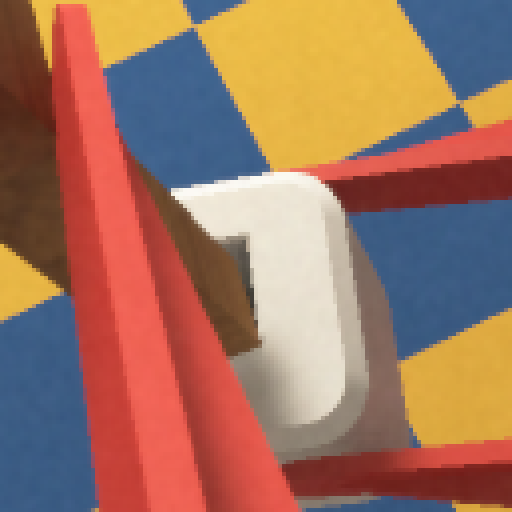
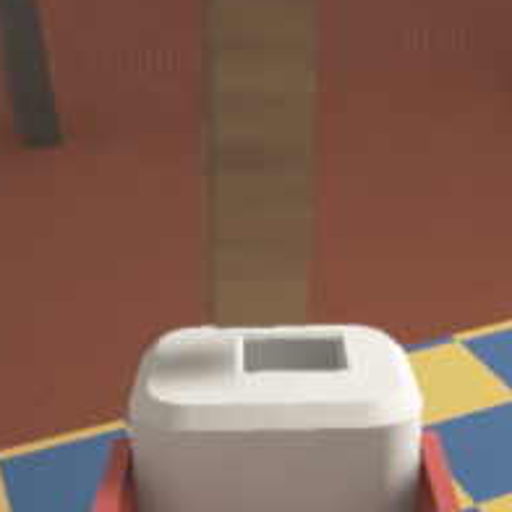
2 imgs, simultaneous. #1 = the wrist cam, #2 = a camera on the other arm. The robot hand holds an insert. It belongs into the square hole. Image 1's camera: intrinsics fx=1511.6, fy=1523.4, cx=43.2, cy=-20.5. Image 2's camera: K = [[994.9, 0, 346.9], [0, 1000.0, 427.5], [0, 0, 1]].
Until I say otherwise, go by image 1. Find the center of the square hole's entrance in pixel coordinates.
(202, 295)
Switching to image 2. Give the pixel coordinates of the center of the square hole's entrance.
(291, 351)
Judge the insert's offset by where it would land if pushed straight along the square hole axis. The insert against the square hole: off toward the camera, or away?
toward the camera
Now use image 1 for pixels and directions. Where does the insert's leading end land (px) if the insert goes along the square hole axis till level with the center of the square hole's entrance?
(217, 330)
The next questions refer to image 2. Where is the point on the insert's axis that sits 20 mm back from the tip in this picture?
(255, 157)
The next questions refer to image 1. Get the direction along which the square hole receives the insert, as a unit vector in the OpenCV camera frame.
[0.34, 0.46, 0.82]
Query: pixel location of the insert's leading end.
(206, 319)
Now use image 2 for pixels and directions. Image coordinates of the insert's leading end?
(253, 316)
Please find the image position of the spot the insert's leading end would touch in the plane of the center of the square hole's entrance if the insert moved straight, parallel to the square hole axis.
(254, 355)
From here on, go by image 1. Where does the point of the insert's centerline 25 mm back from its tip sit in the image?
(133, 253)
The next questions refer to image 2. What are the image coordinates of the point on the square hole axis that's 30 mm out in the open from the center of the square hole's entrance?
(289, 118)
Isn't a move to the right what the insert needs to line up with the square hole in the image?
Yes
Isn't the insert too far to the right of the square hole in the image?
No
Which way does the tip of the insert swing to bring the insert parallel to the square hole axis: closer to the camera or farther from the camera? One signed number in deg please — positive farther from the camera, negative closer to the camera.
5
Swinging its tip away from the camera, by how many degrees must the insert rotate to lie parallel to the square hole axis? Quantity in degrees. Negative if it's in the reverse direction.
5
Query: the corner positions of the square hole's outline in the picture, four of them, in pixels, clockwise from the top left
(242, 335), (337, 333), (344, 368), (240, 370)
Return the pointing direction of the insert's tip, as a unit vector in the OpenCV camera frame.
[-0.05, 0.94, 0.34]
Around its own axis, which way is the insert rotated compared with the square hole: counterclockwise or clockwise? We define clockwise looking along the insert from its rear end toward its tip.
counterclockwise
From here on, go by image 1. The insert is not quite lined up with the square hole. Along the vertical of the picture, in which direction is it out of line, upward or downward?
Downward
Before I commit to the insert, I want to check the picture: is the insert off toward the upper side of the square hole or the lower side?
It's off toward the lower side in the picture.
